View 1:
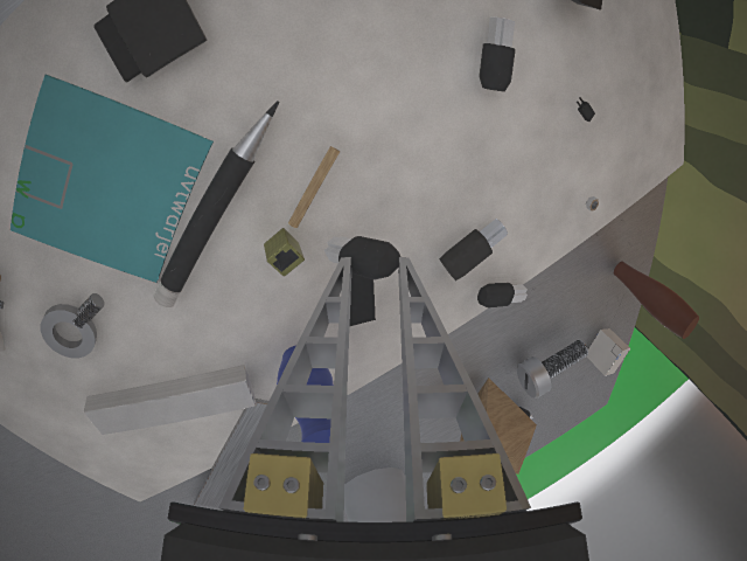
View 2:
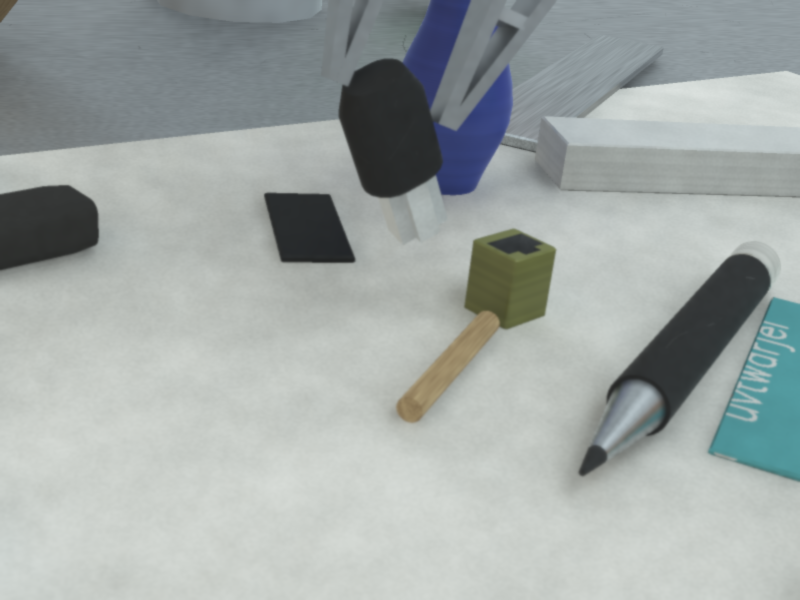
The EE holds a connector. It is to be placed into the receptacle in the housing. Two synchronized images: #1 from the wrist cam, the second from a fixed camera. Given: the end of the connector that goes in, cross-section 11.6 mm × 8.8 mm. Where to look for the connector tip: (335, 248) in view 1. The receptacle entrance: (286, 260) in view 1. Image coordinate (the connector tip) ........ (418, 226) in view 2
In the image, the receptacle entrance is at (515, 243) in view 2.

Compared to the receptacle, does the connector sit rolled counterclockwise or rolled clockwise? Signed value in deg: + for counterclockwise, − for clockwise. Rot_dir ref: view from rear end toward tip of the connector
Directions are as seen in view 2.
-14
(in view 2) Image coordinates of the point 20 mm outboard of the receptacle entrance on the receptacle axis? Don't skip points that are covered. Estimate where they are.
(528, 160)
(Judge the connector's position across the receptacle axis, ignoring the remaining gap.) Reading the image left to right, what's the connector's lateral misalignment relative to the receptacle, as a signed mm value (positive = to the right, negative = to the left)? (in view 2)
-22 mm
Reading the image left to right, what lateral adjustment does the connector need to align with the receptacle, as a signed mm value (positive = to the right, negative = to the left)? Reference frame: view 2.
+22 mm
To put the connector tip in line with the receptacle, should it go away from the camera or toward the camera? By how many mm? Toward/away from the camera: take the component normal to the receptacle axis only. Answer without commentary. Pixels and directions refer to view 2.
11 mm away
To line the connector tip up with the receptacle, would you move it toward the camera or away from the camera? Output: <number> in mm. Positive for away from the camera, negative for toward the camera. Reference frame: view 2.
+11
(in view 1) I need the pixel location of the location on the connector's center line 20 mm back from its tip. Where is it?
(360, 255)
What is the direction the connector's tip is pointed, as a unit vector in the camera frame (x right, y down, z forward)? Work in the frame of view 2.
[0.23, 0.70, 0.68]
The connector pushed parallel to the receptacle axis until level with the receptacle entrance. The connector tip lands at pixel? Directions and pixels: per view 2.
(415, 249)
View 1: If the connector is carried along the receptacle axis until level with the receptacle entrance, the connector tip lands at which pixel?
(332, 243)
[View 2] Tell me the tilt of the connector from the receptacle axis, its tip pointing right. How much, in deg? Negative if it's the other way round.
+17
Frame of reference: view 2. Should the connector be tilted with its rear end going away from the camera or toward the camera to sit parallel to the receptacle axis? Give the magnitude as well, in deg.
21° away
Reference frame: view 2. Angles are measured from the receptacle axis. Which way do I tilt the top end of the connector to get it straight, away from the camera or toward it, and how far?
Away from the camera, 21 degrees
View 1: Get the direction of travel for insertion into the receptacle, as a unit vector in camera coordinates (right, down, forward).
[-0.33, -0.53, 0.78]
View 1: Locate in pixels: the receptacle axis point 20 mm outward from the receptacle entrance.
(292, 282)
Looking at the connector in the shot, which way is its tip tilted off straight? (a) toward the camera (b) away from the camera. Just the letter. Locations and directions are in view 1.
b
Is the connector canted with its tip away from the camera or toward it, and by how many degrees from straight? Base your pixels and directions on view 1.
Tip away from the camera, 10°
